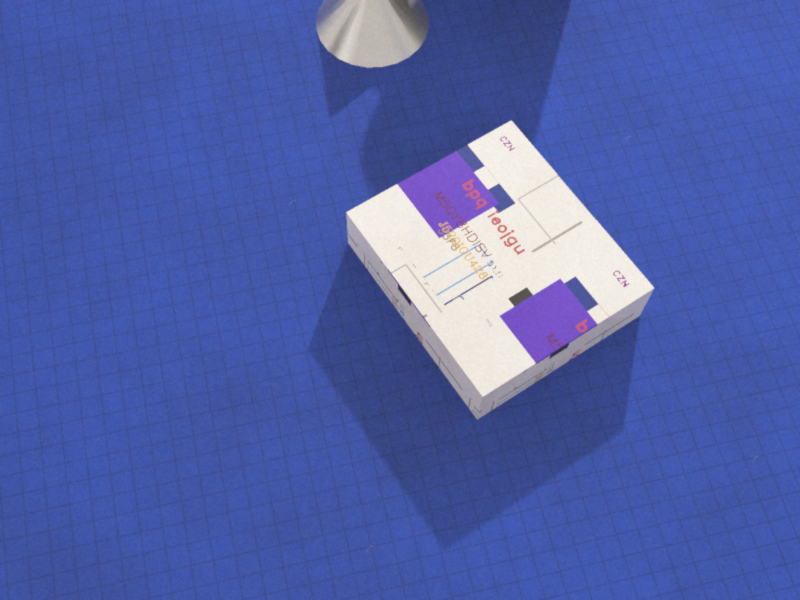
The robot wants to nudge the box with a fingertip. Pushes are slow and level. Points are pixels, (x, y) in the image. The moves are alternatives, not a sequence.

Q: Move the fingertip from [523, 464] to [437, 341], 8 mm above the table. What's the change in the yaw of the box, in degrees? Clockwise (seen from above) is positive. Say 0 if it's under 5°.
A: 27

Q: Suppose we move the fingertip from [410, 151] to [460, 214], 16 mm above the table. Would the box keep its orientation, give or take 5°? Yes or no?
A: Yes

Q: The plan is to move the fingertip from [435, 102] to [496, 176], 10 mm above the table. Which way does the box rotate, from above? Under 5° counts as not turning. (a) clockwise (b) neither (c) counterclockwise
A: a

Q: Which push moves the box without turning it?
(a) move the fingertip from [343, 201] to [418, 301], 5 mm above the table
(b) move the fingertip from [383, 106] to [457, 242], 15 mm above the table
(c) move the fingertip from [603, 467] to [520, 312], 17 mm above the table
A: (c)

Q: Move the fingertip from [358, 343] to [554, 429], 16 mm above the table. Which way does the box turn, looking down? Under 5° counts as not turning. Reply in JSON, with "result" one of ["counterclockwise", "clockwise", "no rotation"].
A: {"result": "counterclockwise"}

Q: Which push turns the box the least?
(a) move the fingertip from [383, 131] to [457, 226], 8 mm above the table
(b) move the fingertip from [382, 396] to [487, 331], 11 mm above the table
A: (a)
